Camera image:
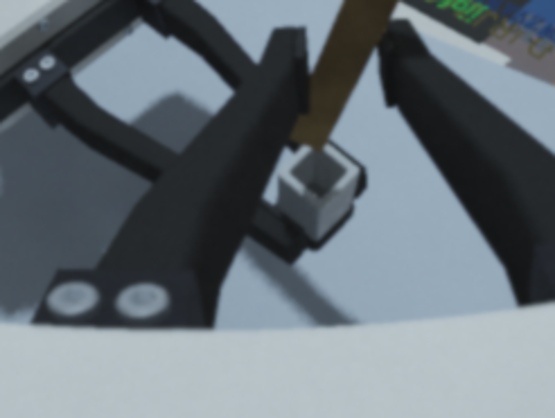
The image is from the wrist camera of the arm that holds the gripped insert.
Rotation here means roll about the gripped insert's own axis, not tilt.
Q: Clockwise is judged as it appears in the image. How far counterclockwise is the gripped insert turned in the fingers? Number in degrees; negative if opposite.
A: -20
